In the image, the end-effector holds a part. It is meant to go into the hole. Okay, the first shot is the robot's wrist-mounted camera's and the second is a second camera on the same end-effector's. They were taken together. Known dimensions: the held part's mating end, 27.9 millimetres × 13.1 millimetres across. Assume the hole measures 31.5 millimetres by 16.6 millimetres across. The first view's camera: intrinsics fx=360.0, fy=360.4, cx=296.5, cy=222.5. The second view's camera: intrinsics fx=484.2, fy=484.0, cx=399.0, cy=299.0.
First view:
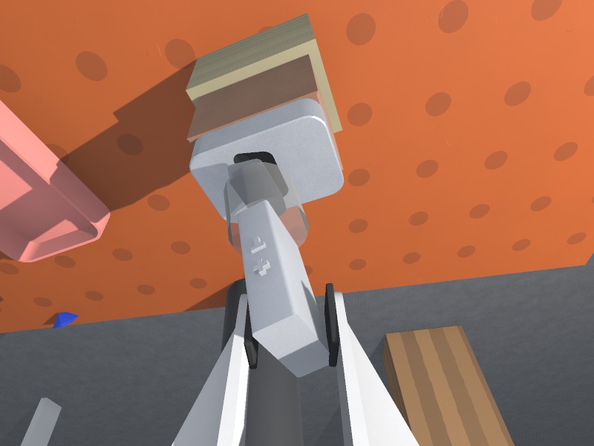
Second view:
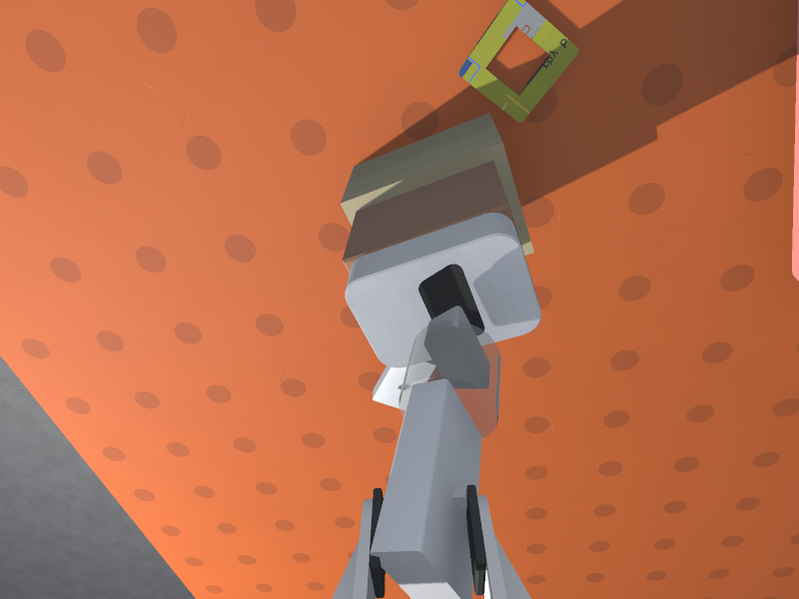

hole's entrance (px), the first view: (263, 178)
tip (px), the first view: (257, 183)
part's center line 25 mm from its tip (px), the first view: (266, 221)
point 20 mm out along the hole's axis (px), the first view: (263, 208)
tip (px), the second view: (458, 339)
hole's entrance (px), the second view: (450, 305)
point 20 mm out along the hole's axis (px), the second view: (453, 342)
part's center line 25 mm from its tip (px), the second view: (449, 396)
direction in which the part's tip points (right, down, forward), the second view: [0.19, -0.61, 0.77]
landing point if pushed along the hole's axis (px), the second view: (456, 319)
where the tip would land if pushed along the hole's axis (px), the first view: (258, 168)

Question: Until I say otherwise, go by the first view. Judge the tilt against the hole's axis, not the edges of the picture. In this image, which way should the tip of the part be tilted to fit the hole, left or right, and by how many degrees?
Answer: Right, 8 degrees

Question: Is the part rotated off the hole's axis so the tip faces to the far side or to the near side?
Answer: far side

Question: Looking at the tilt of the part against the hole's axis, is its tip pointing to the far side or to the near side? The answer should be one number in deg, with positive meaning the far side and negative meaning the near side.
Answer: +4

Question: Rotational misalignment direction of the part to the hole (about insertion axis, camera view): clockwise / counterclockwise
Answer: counterclockwise

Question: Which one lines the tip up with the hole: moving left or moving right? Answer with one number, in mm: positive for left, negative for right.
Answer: -2.5

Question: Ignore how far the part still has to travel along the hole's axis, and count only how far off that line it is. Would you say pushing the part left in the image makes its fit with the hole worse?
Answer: Yes

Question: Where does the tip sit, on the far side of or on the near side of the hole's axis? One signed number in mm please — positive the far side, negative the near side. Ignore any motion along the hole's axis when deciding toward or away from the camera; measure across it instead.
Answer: -5.5

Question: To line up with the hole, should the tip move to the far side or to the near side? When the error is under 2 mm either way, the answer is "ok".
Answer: far side

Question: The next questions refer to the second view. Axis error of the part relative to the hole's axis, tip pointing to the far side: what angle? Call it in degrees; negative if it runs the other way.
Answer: -3

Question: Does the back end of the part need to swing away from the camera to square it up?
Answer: No

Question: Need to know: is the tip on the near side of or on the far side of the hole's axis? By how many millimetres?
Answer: 5.9 mm to the far side

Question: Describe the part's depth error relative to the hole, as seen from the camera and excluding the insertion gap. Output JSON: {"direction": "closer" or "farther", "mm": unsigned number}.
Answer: {"direction": "farther", "mm": 5.9}
